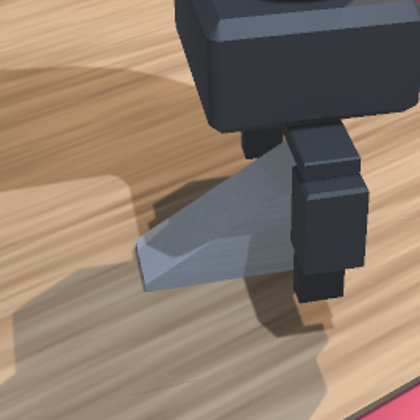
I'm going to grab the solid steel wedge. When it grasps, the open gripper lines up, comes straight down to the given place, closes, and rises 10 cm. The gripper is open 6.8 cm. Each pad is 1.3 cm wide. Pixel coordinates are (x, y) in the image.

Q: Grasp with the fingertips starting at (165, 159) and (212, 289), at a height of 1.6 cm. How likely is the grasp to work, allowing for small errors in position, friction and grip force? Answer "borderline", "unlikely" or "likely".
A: unlikely
